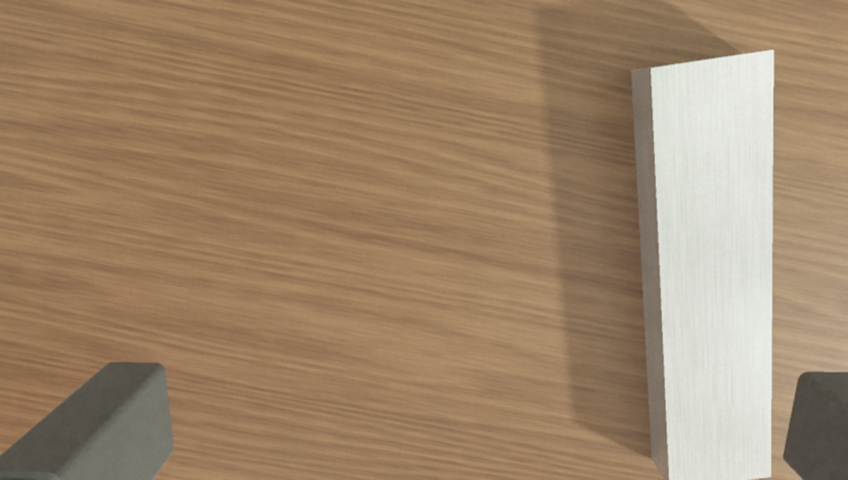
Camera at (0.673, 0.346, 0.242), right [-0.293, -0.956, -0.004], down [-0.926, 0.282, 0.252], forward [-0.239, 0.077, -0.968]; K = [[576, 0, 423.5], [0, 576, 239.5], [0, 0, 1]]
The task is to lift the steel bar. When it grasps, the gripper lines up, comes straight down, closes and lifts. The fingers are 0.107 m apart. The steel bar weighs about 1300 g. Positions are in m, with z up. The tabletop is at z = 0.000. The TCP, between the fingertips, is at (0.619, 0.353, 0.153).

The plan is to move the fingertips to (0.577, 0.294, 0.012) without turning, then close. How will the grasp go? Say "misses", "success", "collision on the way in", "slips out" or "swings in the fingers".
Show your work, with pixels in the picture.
Open fingertips: (485, 276) and (740, 280)
Their height above the table: 0.012 m
Way in: a finger hits the steel bar at (771, 268).
Answer: collision on the way in
